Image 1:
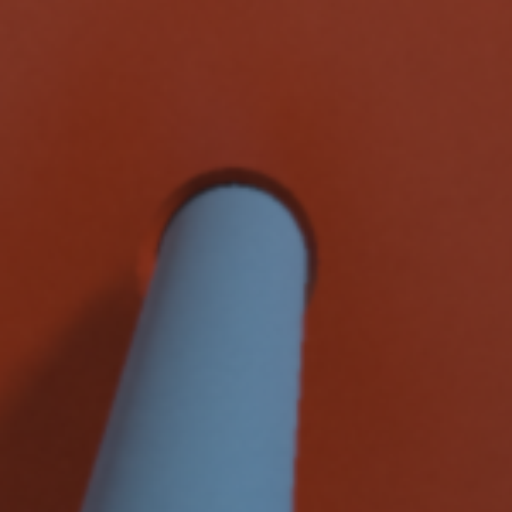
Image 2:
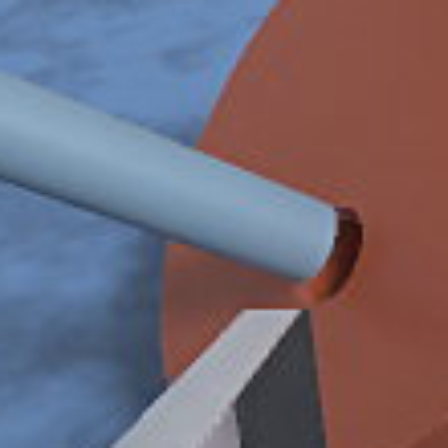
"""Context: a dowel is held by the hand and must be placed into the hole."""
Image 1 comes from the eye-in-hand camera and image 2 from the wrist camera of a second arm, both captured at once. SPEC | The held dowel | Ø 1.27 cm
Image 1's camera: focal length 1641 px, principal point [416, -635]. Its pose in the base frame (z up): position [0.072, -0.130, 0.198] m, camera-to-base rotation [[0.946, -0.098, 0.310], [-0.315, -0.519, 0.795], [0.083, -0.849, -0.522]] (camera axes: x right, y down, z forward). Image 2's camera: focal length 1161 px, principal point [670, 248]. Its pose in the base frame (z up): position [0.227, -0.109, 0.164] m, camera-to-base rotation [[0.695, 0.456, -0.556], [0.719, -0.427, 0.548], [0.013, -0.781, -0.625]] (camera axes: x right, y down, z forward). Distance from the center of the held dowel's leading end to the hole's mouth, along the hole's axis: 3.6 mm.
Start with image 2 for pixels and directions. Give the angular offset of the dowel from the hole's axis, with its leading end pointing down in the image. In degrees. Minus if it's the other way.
-2
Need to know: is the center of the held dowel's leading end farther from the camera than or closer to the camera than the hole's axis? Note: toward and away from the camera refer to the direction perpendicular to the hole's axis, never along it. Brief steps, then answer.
Image 2: leading end at [312, 243], hole at [327, 255]
Image 1: leading end at [232, 265], hole at [228, 265]
Let g be the gap along the axis, d the offset away from image 2's camera, and s the offset downward in image 2
s ≈ -0.8 mm
In image 2 it looks 2.7 mm out along the axis: 0.85 g + 0.53 d = 2.7
In image 1 it looks 0.3 mm across the axis (right is positive): -0.94 d + 0.33 s = 0.3
Solving: g = 3.6 mm, d = -0.6 mm
Final answer: closer
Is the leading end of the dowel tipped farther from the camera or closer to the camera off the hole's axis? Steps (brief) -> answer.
If it were straight, the dowel would be seen about 59° from end-on
It's seen about 64° from end-on
Its rear end leans 64 - 59 = 5° farther from the camera, so its leading end points closer to the camera
Final answer: closer
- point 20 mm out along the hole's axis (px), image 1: [230, 339]
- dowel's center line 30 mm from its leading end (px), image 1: [203, 427]
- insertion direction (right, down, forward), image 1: [-0.12, 0.24, 0.96]
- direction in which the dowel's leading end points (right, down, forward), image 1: [-0.04, 0.17, 0.98]
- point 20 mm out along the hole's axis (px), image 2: [211, 206]
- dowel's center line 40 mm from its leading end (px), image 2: [34, 139]
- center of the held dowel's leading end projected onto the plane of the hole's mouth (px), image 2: [331, 251]
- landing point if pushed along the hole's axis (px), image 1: [231, 253]
